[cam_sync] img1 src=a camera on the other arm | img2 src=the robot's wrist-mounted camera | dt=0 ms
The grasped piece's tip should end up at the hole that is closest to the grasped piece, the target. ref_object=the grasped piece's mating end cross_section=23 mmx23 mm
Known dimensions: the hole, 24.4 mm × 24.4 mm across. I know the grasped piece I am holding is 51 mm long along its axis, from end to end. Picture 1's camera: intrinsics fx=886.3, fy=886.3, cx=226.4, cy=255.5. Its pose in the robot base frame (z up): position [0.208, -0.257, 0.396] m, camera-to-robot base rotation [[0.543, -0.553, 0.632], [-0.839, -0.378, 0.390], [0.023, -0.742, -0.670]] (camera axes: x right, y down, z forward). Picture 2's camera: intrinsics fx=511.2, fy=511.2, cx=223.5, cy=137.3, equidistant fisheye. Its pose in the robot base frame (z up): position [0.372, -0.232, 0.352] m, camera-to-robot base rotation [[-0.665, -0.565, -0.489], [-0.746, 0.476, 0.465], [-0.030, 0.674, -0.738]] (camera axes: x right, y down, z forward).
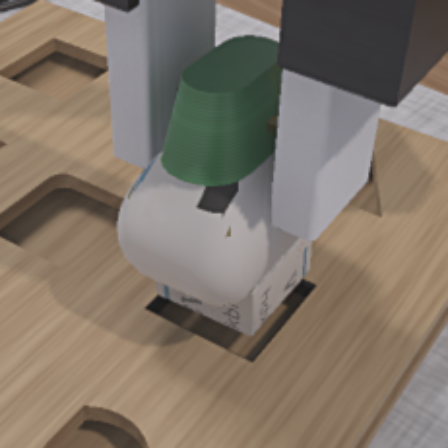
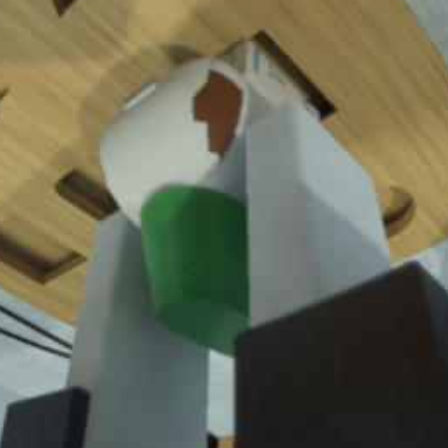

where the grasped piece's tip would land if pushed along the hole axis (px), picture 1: (234, 287)
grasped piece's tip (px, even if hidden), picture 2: (241, 102)
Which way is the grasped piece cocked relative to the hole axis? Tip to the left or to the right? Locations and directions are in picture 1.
right
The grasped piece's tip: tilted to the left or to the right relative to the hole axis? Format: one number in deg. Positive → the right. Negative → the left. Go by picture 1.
2
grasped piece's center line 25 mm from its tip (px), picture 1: (234, 186)
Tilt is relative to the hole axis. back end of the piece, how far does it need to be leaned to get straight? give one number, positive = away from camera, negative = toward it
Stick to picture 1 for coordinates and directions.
-2°
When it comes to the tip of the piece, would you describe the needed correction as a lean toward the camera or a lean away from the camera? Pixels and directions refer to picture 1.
Away
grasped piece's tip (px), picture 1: (234, 284)
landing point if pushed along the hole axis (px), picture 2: (241, 100)
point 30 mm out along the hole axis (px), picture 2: (255, 217)
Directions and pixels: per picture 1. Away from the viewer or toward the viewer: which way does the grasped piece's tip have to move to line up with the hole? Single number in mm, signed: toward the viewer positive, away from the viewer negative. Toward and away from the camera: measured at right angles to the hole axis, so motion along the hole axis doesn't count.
3
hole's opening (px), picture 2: (253, 104)
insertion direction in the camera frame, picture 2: [0.03, -0.67, 0.74]
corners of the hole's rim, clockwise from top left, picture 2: (171, 99), (261, 33), (333, 110), (246, 162)
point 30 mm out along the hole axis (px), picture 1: (236, 179)
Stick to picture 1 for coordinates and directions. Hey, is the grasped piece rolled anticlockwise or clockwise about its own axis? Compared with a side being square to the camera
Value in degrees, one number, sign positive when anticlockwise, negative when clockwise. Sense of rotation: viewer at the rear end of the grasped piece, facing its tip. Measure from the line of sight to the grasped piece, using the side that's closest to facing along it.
-32
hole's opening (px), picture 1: (232, 296)
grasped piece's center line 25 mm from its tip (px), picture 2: (234, 194)
